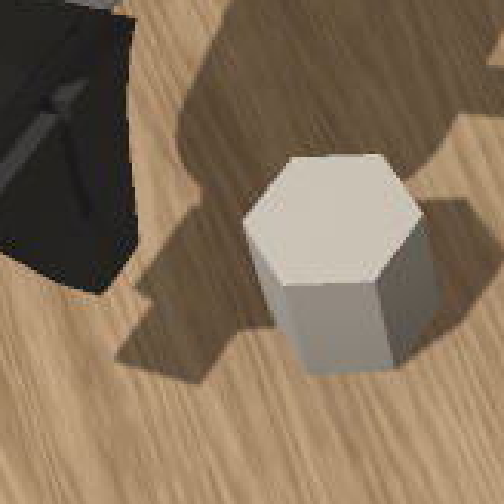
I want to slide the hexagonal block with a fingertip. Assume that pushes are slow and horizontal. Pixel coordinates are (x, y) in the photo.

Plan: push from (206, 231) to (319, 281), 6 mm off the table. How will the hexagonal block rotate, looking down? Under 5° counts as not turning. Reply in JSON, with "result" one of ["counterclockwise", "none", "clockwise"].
{"result": "none"}
